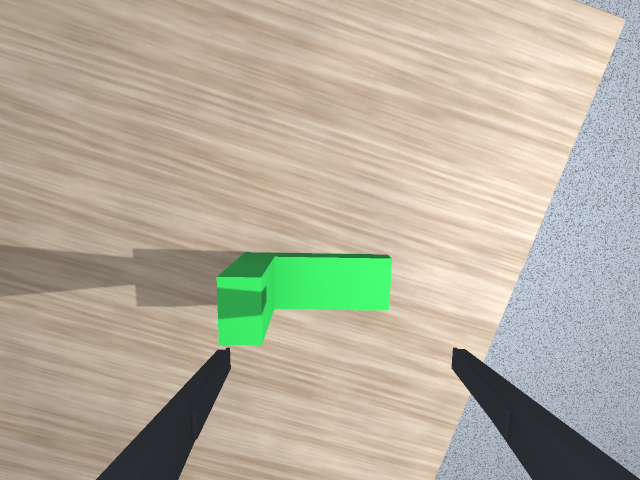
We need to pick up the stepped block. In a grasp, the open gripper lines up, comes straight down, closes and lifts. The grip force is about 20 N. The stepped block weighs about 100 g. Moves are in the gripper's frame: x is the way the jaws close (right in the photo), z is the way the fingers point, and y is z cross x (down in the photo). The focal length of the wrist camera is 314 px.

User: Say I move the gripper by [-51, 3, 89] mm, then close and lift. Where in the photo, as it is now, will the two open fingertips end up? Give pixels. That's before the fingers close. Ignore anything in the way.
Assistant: [187, 290] and [313, 290]

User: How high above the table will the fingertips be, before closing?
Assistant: 36 mm

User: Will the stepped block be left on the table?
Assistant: No
